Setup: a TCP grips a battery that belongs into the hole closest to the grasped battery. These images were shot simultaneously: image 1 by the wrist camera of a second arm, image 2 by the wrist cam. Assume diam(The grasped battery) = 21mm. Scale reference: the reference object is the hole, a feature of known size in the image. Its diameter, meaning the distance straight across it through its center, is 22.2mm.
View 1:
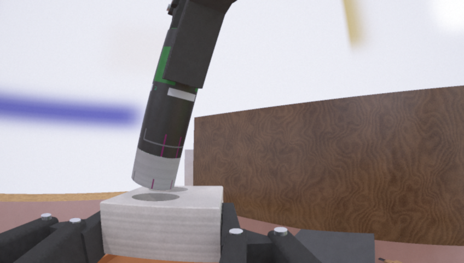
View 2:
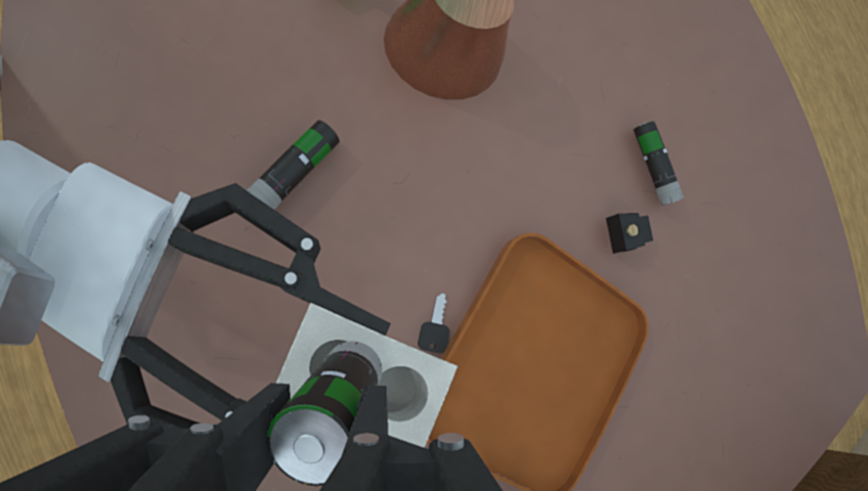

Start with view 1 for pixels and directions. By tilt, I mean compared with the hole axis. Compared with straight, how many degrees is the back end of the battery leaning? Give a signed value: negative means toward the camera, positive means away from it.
-13°
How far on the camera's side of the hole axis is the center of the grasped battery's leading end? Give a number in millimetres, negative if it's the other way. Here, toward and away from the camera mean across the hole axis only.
-5.1
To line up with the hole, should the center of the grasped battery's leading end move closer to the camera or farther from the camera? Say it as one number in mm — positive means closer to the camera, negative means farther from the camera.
+5.1
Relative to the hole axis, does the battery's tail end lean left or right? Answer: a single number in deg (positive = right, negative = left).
+12
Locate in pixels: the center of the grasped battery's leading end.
(152, 181)
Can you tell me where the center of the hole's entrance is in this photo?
(155, 196)
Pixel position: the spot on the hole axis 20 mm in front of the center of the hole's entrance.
(155, 153)
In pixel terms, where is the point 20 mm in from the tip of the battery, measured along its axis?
(161, 141)
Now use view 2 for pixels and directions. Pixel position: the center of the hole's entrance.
(338, 368)
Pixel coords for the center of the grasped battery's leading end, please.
(353, 368)
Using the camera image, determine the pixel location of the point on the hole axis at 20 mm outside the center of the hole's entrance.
(342, 374)
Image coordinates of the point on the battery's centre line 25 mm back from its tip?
(342, 389)
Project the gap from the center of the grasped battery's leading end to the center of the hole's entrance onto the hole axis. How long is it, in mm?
6.4 mm
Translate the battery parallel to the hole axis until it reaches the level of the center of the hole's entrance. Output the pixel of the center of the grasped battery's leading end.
(352, 367)
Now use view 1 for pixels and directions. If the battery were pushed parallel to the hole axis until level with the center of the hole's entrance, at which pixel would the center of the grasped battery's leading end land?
(153, 195)
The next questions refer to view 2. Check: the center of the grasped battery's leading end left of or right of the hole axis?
Right
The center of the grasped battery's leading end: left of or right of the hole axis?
Right
